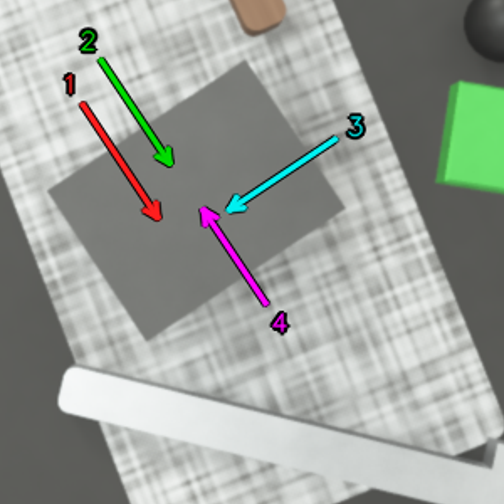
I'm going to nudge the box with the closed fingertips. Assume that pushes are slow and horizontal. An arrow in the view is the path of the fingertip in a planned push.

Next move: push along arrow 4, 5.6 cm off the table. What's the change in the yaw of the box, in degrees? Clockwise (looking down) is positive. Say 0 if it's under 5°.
0
